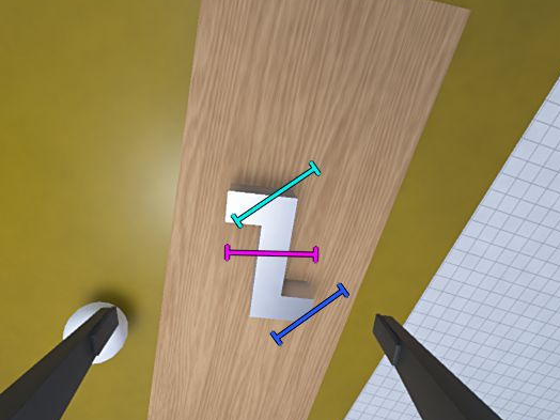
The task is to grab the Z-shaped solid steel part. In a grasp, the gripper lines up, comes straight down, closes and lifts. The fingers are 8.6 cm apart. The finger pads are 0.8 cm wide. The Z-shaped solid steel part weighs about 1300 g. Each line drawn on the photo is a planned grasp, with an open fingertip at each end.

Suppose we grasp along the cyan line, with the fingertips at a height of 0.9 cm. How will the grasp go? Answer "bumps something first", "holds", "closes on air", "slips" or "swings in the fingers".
swings in the fingers
